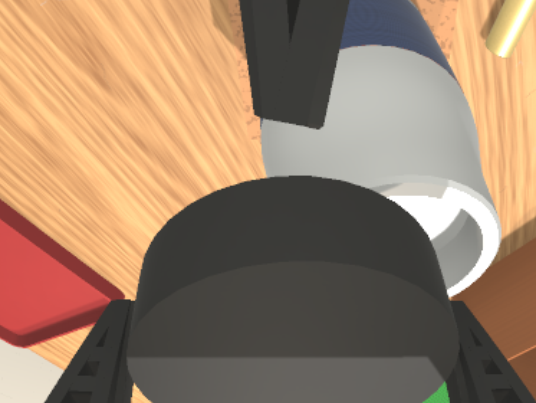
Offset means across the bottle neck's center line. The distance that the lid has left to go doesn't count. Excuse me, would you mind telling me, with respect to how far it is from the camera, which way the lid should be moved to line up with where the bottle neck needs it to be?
Farther from the camera
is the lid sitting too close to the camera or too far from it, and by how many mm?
too close to the camera, 11.8 mm
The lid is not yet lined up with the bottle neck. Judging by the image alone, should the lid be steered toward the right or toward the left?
Toward the right
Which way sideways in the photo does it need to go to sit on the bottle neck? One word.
right
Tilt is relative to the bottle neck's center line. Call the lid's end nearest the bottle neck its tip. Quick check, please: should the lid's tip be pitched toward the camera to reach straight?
Yes
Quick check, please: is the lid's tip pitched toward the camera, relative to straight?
No
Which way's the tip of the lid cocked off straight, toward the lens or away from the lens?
Away
